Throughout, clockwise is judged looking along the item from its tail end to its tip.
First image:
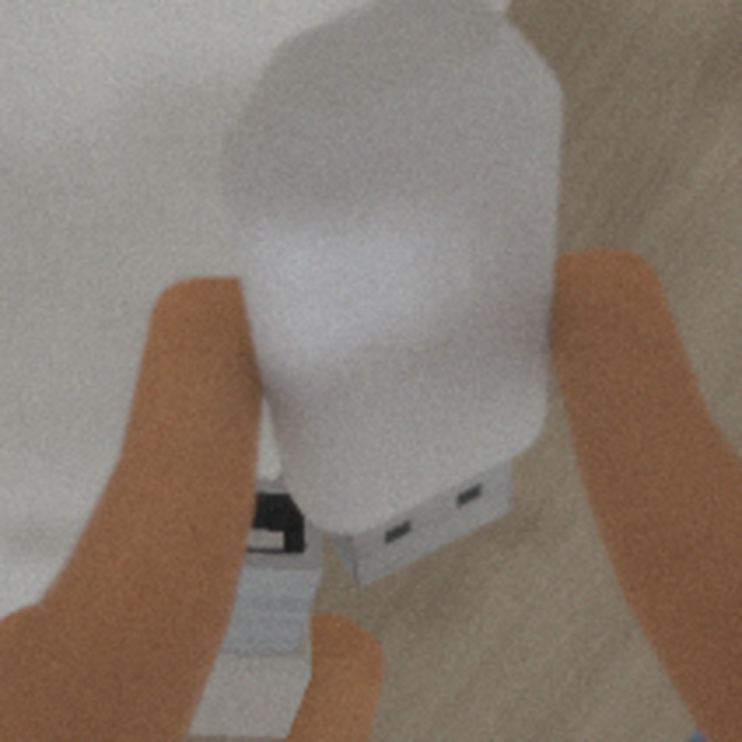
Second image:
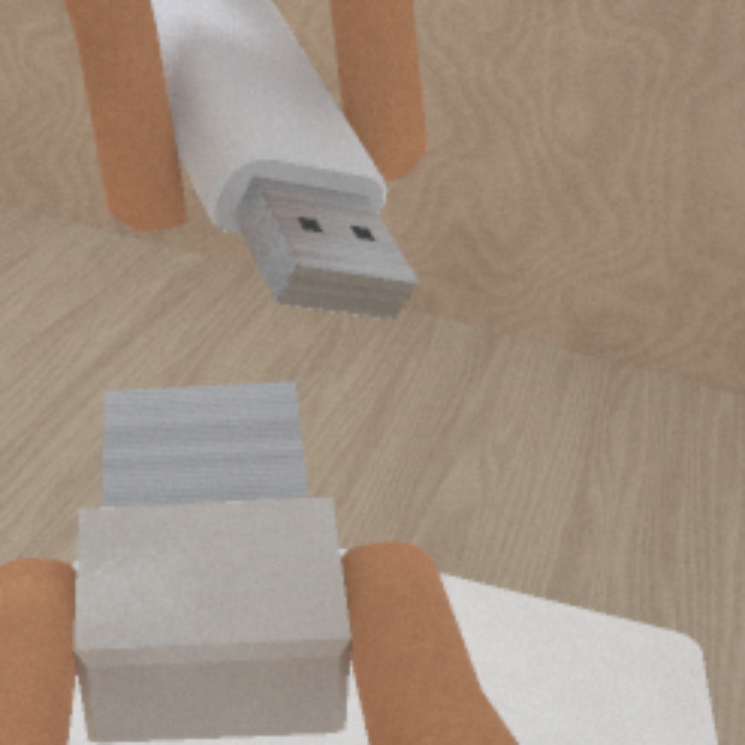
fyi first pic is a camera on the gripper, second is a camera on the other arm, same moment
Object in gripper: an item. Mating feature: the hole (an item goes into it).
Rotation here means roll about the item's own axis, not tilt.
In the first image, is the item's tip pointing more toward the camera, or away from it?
Away
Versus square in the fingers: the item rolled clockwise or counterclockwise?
Counterclockwise
